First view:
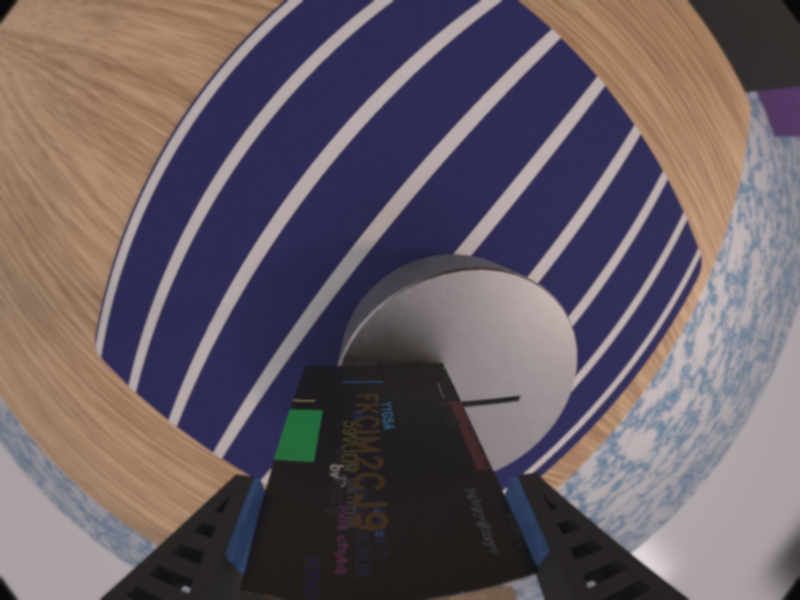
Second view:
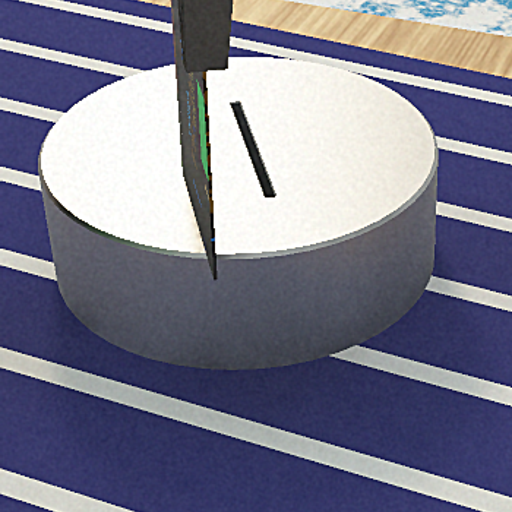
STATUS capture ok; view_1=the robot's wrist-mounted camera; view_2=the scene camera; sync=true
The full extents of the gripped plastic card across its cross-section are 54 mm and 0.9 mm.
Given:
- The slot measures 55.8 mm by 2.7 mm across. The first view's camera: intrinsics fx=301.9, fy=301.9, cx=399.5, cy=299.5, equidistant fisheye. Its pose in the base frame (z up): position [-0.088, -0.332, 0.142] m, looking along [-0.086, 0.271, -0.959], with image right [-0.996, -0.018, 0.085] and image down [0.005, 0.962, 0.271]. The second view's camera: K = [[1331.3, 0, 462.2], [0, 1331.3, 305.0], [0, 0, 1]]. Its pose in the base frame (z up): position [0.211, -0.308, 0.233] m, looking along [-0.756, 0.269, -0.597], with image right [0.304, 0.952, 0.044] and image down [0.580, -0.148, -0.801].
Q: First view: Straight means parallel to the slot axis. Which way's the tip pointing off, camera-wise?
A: Toward the camera.

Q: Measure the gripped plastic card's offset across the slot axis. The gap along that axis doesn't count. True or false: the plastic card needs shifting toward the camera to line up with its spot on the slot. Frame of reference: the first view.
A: False

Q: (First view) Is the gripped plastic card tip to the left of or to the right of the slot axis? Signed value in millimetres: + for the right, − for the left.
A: -30

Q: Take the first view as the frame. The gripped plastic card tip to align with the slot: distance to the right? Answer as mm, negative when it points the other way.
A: 30

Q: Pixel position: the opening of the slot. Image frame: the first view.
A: (462, 404)

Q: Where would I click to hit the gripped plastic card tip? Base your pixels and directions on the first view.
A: (374, 366)

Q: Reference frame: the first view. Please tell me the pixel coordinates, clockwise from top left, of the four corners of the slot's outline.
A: (398, 405), (520, 395), (519, 400), (398, 410)

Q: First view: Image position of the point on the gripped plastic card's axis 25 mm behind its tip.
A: (376, 405)

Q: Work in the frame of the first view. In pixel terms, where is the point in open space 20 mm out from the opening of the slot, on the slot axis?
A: (475, 433)

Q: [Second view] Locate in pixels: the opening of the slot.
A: (251, 146)

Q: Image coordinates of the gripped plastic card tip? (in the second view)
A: (198, 223)

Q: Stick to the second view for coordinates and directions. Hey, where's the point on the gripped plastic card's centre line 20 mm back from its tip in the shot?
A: (194, 157)

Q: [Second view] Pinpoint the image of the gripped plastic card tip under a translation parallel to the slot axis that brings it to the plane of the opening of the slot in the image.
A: (198, 225)

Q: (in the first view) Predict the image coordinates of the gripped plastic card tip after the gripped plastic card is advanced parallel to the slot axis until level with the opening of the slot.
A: (374, 365)
